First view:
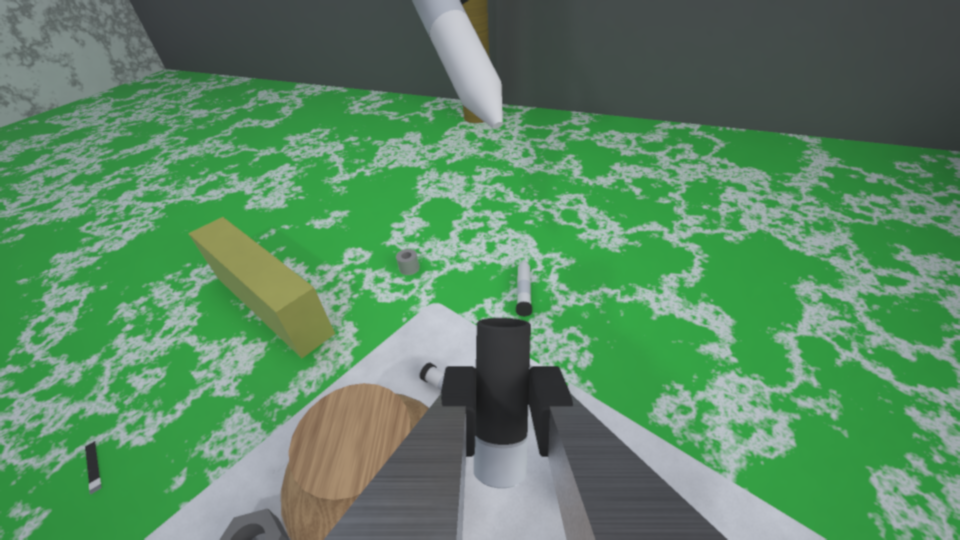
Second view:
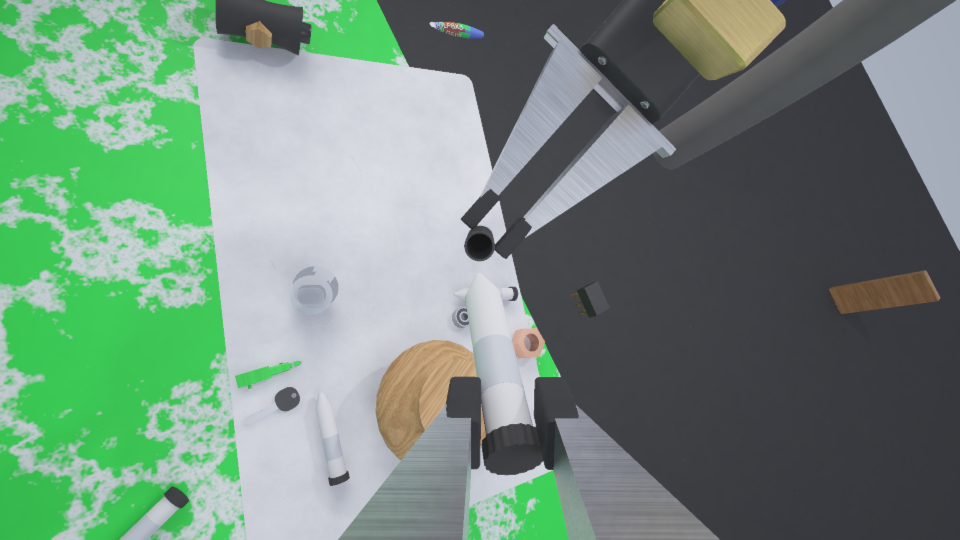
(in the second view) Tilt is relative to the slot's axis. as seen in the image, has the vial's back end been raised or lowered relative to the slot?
it's been lowered.
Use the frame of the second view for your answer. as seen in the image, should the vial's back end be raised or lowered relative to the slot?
it should be raised.
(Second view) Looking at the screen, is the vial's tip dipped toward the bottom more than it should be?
No
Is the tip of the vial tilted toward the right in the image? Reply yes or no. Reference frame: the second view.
no
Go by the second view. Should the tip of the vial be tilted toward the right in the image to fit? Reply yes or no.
yes
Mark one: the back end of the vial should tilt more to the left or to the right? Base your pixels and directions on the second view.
left
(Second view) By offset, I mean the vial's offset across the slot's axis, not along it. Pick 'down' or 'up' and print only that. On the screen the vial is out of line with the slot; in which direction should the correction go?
up
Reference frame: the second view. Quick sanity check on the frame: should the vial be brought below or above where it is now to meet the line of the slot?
Above
